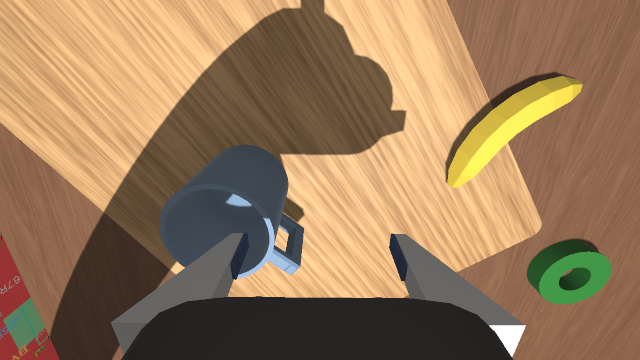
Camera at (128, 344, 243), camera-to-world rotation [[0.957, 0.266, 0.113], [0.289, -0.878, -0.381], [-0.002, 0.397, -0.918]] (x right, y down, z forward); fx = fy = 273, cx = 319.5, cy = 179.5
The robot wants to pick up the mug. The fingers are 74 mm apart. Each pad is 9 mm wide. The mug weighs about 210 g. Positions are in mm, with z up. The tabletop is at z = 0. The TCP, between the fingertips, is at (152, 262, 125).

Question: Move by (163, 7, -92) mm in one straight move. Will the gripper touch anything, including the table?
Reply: No
